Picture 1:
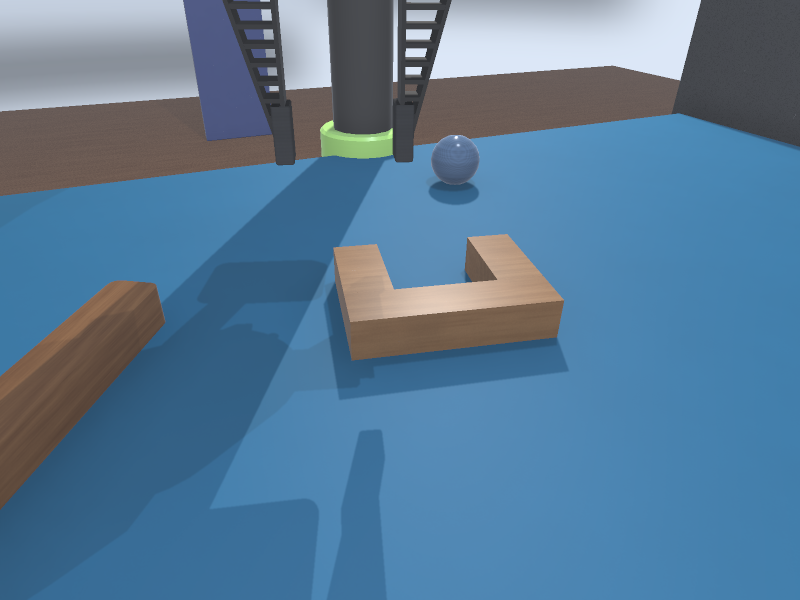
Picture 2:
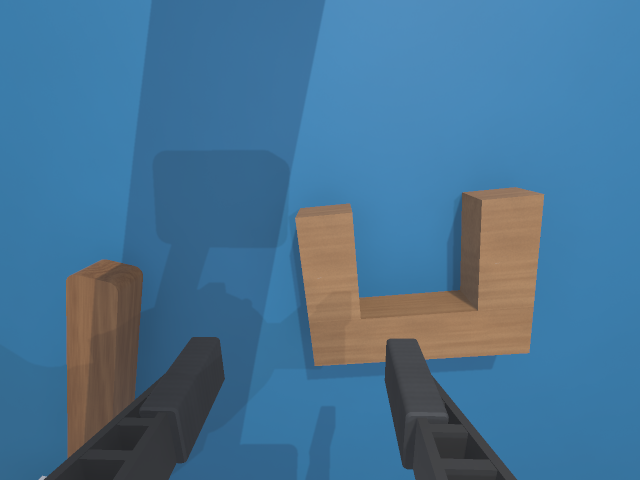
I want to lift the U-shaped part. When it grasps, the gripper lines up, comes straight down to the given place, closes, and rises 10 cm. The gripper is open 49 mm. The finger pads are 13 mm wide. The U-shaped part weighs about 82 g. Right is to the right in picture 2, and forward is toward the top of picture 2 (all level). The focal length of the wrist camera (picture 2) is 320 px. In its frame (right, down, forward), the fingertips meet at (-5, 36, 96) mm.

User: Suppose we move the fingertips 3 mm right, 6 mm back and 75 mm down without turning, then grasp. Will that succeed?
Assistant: Yes

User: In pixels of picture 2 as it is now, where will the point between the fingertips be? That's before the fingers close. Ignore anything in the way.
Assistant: (322, 277)
